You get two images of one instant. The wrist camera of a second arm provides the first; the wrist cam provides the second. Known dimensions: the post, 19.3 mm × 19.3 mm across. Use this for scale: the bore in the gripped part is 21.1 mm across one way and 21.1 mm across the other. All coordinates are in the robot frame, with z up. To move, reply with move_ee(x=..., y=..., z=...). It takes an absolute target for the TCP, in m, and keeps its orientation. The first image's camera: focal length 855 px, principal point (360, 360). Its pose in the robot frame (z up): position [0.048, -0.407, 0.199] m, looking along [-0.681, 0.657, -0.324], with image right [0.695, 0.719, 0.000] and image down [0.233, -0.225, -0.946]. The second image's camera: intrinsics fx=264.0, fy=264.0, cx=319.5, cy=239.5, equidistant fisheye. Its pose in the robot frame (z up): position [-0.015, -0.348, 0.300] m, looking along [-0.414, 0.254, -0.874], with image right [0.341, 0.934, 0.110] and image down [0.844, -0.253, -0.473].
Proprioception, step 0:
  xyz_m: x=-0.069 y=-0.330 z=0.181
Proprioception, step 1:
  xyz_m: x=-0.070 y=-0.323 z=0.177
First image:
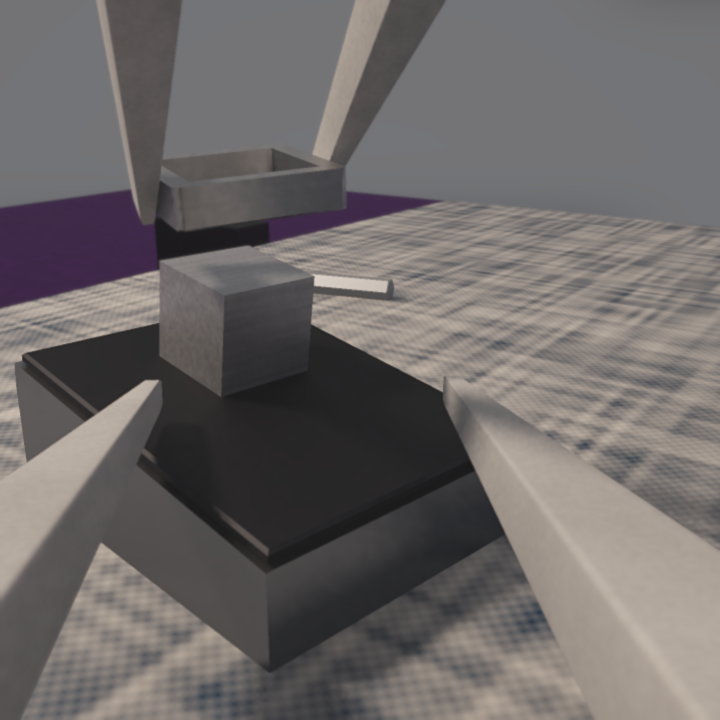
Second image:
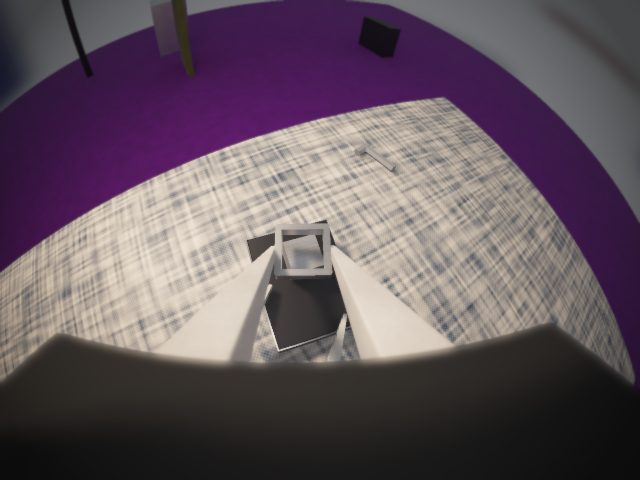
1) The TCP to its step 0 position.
move_ee(x=-0.069, y=-0.330, z=0.181)
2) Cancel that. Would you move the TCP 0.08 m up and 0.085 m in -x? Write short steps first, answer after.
Now at x=-0.070 y=-0.323 z=0.177
Move by x=-0.085 y=0.000 z=0.080
x: -0.070 - 0.085 = -0.155
y: -0.323 + 0.000 = -0.323
z: 0.177 + 0.080 = 0.257
=> move_ee(x=-0.155, y=-0.323, z=0.257)
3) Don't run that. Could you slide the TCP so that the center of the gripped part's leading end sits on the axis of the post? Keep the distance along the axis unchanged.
move_ee(x=-0.073, y=-0.320, z=0.177)
